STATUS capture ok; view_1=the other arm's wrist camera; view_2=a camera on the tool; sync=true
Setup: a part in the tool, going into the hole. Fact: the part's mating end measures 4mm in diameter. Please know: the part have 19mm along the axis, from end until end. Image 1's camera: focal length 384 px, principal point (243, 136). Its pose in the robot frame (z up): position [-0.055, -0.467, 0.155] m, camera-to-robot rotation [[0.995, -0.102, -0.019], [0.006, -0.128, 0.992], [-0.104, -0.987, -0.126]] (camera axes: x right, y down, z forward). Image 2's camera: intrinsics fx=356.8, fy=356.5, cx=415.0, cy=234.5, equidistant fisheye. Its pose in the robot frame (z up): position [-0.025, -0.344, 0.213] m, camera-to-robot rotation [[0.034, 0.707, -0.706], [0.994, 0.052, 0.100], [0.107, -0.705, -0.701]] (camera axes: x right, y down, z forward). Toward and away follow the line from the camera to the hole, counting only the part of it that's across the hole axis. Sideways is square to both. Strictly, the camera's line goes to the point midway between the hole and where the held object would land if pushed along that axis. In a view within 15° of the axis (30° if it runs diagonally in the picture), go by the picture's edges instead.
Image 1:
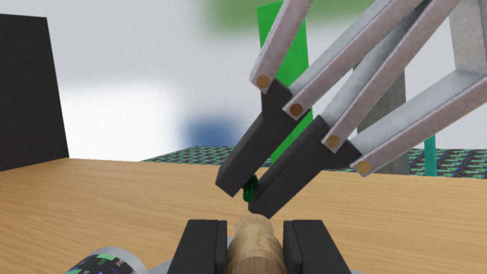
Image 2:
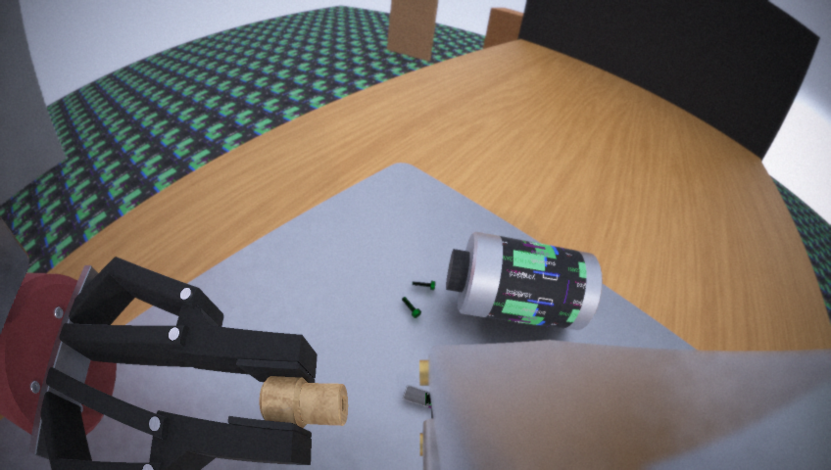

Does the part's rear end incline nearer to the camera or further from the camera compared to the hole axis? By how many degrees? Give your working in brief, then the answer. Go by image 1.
Tip at (248, 197)
10 mm back along its center line: (248, 187)
If it were straight, that would be at (247, 187)
The difference has a component of 0.4 px further from the camera
At about 2.35 px/mm, that's 0.4 / 2.35 = 0.2 mm
Its rear end leans asin(0.2 / 10) = 1° that way, so its tip points nearer to the camera
Answer: 1° further

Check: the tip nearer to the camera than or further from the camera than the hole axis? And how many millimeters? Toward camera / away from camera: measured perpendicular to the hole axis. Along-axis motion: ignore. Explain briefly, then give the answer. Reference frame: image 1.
Image 1: tip at (248, 197), hole at (253, 231)
Image 2: tip at (425, 398), hole at (344, 404)
Let g be the gap along the axis, d the offset away from image 1's camera, and s the offset to the right in image 1
s ≈ -1.1 mm
In image 1 it looks 12.4 mm out along the axis: 0.48 g - 0.87 d - 0.01 s = 12.4
In image 2 it looks 22.8 mm out along the axis: 0.98 g + 0.2 d - 0.05 s = 22.8
Solving: g = 23.5 mm, d = -1.3 mm
Answer: 1.3 mm nearer

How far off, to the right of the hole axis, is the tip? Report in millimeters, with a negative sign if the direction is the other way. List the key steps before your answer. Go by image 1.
Tip at (248, 197), hole at (253, 231)
Gap along the axis ≈ 23.5 mm
Pushed straight in, it lands at (249, 228)
Its miss has a component of 3.7 px to the left
Scale that way ≈ 3.21 px/mm
Offset = 3.7 / 3.21 = 1.2 mm
Answer: -1.2

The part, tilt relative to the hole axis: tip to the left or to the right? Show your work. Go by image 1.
Tip at (248, 197)
10 mm back along its center line: (248, 187)
If it were straight, that would be at (247, 187)
The difference has a component of 0.9 px to the right
At about 2.53 px/mm, that's 0.9 / 2.53 = 0.4 mm
Its rear end leans asin(0.4 / 10) = 2° that way, so its tip points to the left
Answer: Left

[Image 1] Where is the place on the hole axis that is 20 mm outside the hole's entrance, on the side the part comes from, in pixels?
(251, 204)

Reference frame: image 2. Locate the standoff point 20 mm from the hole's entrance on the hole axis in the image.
(413, 404)

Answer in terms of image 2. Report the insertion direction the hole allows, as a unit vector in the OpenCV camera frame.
[-1.00, 0.04, 0.00]

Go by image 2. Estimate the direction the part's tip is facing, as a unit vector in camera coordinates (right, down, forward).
[-1.00, 0.01, 0.01]

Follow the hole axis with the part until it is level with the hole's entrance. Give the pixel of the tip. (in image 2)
(343, 400)
